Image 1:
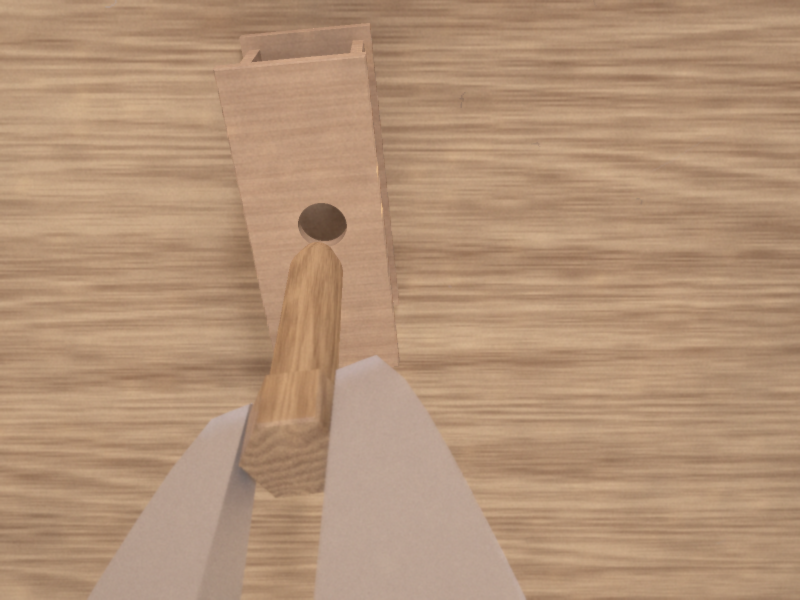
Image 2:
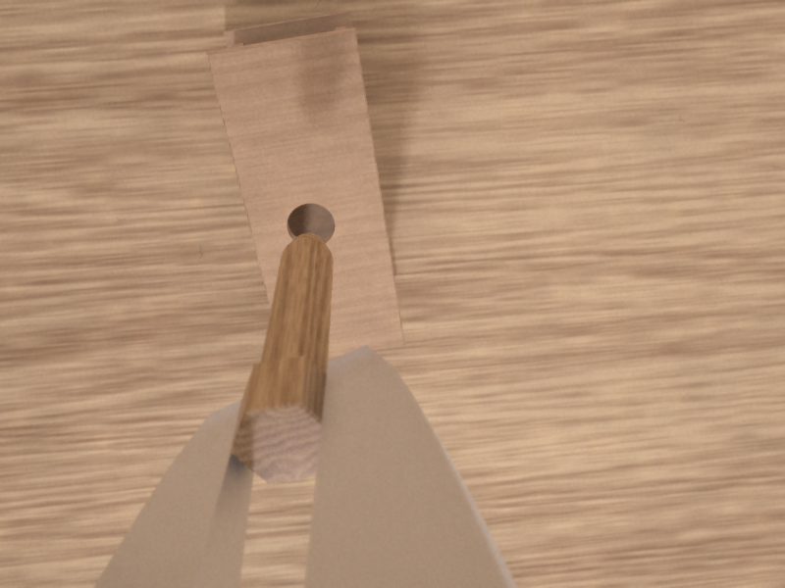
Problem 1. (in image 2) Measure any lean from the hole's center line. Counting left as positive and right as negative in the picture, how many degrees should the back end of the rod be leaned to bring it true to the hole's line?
-2°
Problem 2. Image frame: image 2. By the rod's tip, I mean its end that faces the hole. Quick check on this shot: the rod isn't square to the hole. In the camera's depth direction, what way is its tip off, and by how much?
Toward the camera, 2°
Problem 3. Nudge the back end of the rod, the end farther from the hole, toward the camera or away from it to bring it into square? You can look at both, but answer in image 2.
Toward the camera
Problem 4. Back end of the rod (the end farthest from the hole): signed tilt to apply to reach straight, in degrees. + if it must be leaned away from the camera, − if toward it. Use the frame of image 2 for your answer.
-2°
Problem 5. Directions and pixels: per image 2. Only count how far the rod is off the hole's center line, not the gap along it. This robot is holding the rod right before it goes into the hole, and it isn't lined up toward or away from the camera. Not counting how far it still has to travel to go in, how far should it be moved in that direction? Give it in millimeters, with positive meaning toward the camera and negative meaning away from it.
-0.7 mm
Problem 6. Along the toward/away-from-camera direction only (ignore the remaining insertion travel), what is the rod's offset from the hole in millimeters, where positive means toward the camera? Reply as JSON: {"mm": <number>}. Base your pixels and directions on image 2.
{"mm": 0.7}
